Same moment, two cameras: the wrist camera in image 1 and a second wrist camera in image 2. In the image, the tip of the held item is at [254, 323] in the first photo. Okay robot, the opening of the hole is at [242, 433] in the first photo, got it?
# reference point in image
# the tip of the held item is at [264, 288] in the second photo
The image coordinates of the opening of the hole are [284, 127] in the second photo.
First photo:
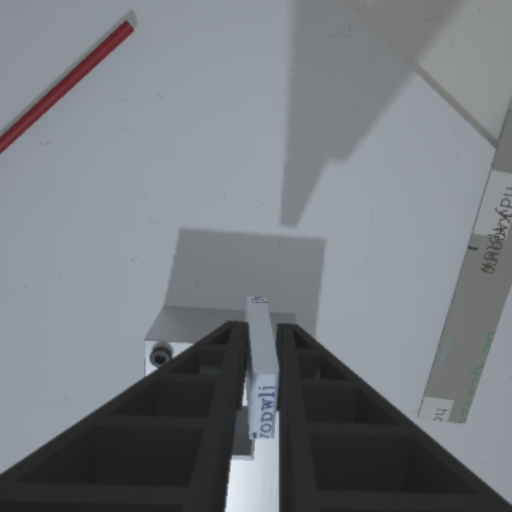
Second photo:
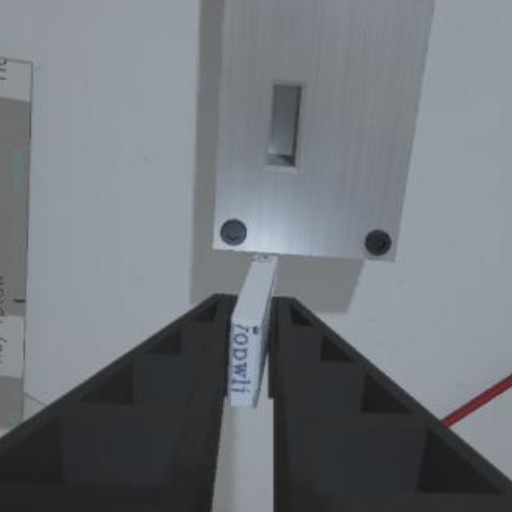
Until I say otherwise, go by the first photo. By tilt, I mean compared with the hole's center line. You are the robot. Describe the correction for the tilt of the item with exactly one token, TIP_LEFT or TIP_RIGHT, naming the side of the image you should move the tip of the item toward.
TIP_RIGHT
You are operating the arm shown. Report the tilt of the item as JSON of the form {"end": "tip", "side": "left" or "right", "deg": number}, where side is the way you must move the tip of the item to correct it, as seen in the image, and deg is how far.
{"end": "tip", "side": "right", "deg": 5}
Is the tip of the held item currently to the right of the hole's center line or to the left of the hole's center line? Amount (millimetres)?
0.5 mm right
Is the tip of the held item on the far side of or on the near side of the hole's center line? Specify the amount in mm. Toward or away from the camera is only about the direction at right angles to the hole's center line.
41.9 mm to the near side
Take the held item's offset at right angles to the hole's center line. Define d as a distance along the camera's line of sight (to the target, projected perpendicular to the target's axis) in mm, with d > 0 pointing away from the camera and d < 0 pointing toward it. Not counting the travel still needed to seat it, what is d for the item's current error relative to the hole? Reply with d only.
-41.9
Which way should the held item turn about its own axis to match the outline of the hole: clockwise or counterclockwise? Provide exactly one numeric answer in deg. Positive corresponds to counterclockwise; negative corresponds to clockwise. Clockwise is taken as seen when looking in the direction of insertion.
-1
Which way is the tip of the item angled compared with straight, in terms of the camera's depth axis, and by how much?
Toward the camera, 2°
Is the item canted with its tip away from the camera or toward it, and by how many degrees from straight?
Tip toward the camera, 2°
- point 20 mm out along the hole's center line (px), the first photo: [237, 476]
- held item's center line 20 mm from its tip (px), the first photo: [258, 358]
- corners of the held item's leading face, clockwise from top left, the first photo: [249, 297], [263, 298], [260, 348], [246, 348]
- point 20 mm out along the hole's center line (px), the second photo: [287, 138]
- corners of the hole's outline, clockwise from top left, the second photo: [273, 84], [302, 86], [294, 168], [267, 166]
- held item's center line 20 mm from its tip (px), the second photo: [256, 320]
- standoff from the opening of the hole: 2.6 mm
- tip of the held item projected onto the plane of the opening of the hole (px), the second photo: [264, 285]
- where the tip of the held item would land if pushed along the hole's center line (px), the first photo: [255, 320]
